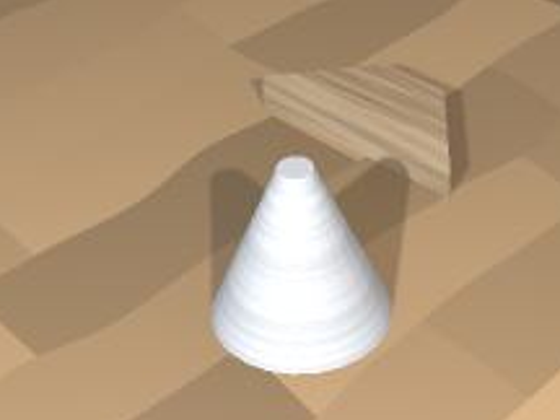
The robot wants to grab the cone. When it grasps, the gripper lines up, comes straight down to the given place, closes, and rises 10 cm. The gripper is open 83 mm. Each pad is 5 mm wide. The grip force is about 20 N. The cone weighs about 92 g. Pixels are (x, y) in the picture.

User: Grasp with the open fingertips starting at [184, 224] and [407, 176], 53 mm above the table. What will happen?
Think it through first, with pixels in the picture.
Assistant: Way in: clear.
The fingers overlap it by 14 mm from their tips.
Width at the pads: 23 mm
Once gripped, the pads press on it about 20° from head-on.
Weight: about 92 g
Center of mass: [299, 269], 0 mm horizontally from the middle of where it's gripped
The pads can hold that.
Answer: It's held firmly, and lifts cleanly.
